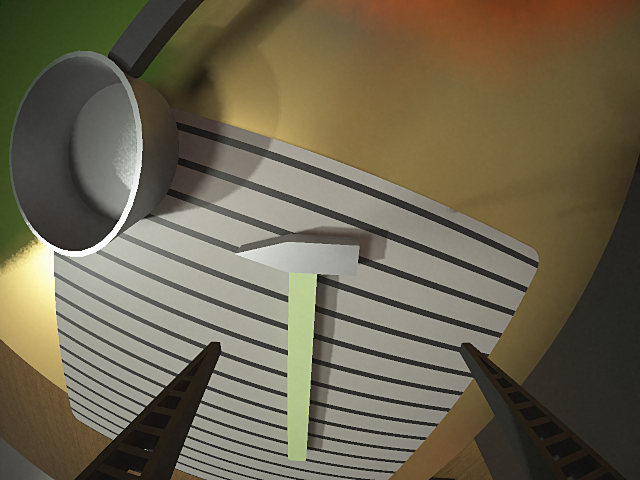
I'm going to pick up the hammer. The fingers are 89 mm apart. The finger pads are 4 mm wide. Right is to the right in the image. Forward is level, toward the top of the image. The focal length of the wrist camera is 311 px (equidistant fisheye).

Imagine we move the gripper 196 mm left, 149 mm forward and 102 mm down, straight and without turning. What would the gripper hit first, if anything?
The pan
